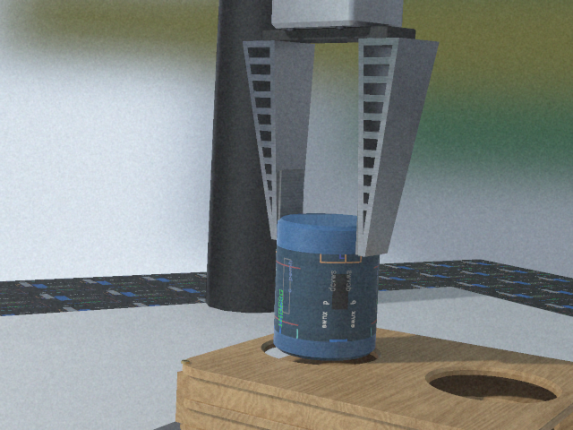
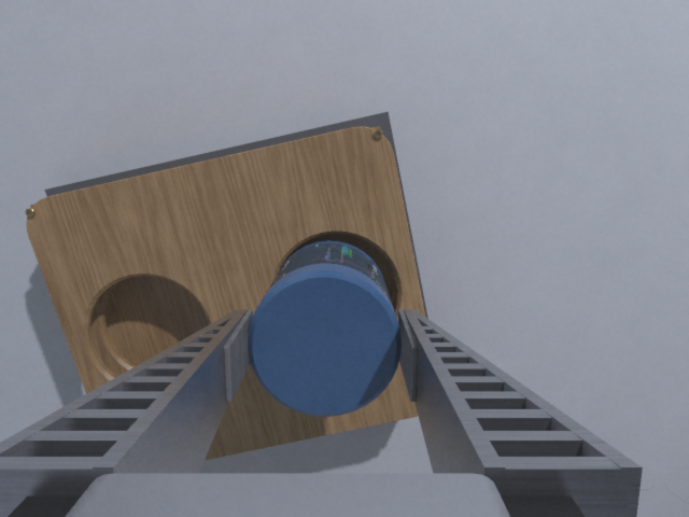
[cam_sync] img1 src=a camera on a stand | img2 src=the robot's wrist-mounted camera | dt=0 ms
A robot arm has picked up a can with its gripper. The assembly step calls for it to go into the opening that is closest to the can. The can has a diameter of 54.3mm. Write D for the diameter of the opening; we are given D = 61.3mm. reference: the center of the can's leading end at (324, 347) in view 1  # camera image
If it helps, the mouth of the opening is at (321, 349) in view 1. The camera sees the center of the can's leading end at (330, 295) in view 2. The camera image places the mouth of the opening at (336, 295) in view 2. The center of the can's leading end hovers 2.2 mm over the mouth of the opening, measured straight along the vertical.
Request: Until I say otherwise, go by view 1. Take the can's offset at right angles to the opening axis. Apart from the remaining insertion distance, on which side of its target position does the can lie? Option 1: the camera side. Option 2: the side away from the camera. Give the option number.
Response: 1
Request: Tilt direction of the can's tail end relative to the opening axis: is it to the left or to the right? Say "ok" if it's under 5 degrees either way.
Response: ok
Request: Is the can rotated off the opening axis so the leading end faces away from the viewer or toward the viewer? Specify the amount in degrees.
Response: away, 2 degrees
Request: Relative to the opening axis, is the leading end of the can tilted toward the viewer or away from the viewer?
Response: away
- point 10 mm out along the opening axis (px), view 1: (322, 331)
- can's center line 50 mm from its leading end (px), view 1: (327, 254)
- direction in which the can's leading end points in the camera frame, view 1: [-0.03, 0.99, 0.13]
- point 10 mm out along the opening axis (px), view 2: (336, 302)
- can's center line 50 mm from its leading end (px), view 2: (326, 329)
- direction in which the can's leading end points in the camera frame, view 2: [0.00, -0.18, 0.98]
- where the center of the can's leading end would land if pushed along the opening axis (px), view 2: (330, 293)
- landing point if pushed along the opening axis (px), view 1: (324, 351)
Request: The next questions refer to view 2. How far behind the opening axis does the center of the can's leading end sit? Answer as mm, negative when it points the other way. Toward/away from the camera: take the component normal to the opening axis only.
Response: -0.8
